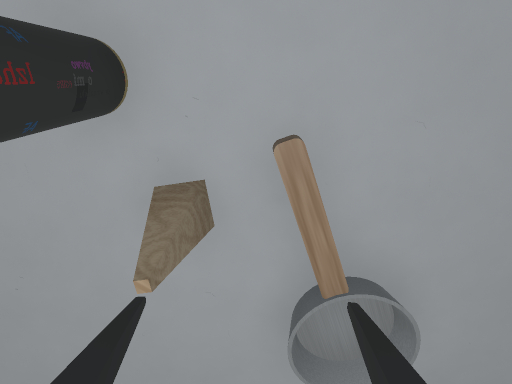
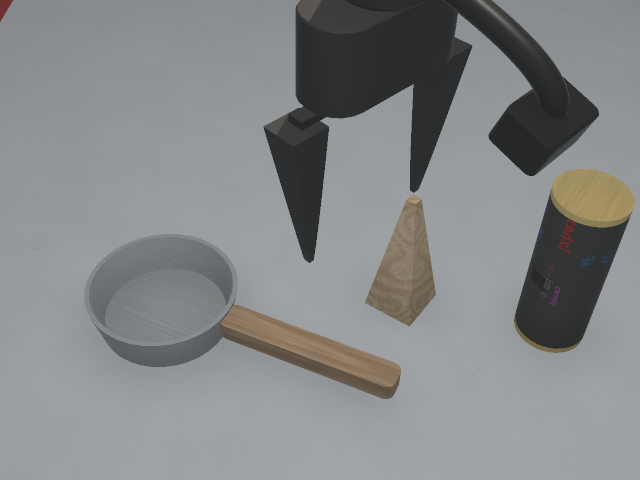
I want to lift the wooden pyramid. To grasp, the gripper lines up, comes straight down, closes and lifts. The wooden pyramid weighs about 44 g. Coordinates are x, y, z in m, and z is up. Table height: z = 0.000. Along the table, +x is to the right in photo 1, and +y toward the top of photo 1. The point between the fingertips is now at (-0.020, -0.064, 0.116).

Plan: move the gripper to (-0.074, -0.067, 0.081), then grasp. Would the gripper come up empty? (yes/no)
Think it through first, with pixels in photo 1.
Open fingertips: (73, 264) and (239, 269)
Their height above the table: 0.081 m
Way in: clear.
The fingers overlap it by 0.023 m from their tips.
Width at the pads: 0.015 m
Once gripped, the pads press on it about 15° from head-on.
Weight: about 44 g
Center of mass: (176, 223), 0.004 m horizontally from the middle of where it's gripped
The pads can hold that.
Answer: no

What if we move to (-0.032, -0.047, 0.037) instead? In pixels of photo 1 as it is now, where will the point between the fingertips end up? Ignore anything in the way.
(232, 205)

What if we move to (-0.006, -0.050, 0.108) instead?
(275, 267)
